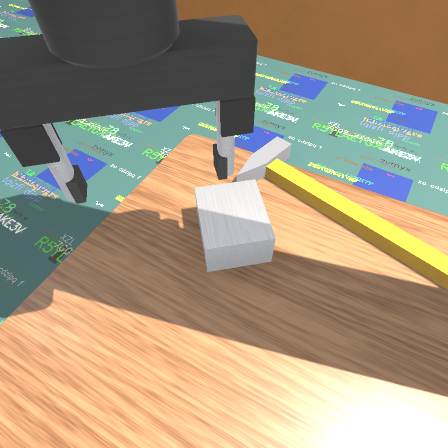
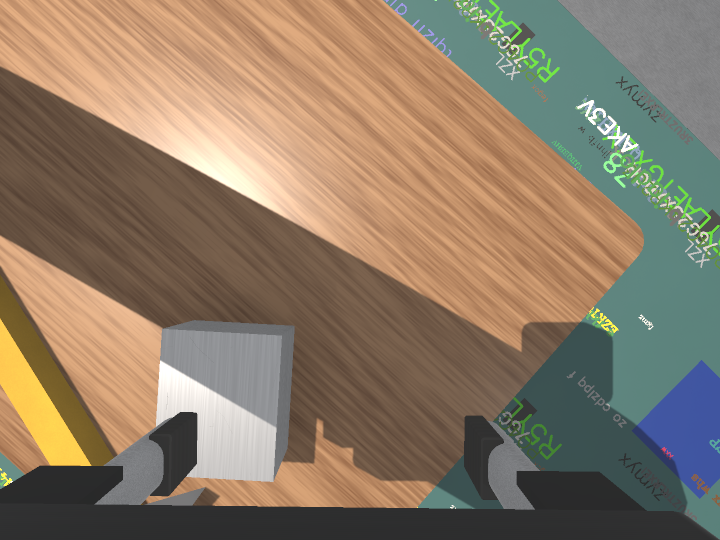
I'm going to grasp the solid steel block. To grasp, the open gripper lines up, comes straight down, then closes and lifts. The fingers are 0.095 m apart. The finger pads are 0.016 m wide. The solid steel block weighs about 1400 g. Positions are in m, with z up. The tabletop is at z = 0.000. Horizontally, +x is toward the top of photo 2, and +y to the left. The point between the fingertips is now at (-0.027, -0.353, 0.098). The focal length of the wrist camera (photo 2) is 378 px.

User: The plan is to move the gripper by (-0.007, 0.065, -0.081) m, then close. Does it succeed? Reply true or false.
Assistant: true

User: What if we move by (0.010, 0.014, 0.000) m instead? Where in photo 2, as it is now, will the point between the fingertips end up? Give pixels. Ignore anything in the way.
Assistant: (291, 412)

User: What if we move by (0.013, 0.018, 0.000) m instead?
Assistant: (281, 403)

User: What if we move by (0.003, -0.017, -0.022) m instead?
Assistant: (375, 409)

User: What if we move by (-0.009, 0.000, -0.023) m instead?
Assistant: (335, 437)

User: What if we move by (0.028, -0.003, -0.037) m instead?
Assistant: (343, 342)

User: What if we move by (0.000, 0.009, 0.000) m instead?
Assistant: (306, 440)

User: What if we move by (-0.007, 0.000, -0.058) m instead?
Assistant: (339, 403)

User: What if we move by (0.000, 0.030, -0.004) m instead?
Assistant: (248, 435)
